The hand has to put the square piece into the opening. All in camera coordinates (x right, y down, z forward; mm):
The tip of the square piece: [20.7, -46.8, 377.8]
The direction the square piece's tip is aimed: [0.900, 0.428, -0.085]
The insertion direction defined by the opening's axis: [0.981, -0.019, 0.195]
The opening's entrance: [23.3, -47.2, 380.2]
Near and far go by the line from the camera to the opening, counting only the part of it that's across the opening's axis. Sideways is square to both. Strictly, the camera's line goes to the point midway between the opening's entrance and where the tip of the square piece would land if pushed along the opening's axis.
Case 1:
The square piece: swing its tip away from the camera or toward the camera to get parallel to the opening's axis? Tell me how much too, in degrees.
away, 19.9 degrees

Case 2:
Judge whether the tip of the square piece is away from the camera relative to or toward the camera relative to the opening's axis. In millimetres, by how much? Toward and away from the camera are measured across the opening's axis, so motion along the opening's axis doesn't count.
toward, 1.9 mm

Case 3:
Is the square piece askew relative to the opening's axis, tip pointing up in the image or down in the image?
down
